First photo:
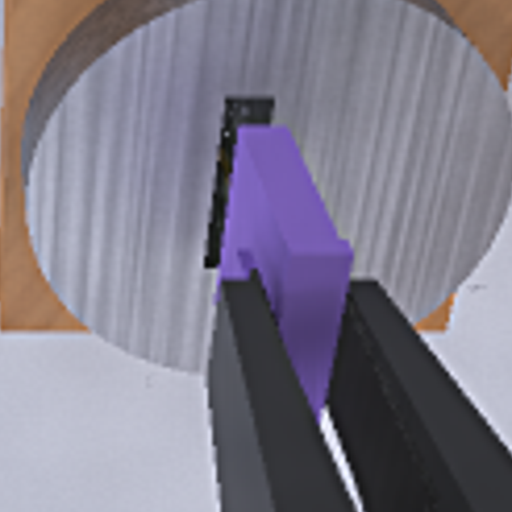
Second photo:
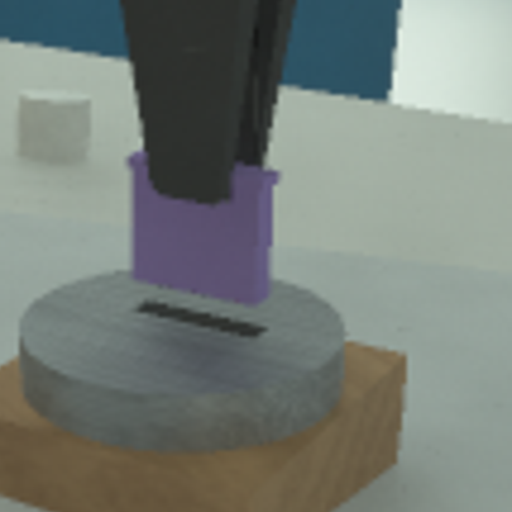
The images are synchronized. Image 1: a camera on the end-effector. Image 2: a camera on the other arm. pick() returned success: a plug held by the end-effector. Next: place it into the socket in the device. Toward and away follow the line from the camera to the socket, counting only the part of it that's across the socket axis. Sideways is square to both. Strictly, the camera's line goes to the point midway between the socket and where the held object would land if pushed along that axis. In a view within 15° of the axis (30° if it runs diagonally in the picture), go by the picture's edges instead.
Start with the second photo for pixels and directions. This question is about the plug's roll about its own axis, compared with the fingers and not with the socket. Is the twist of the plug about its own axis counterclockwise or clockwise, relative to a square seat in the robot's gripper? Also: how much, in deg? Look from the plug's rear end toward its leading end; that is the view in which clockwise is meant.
0.0°
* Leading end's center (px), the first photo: [249, 215]
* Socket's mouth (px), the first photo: [237, 186]
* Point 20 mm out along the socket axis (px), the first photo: [283, 307]
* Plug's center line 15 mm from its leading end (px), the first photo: [284, 310]
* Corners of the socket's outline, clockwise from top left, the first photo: [225, 96], [275, 96], [249, 269], [203, 269]
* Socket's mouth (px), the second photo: [199, 318]
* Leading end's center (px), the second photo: [199, 289]
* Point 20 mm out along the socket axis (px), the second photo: [201, 205]
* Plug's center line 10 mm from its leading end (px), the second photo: [200, 232]
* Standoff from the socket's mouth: 5.4 mm
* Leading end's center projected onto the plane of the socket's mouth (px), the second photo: [199, 318]
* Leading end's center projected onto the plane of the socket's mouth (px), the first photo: [237, 186]
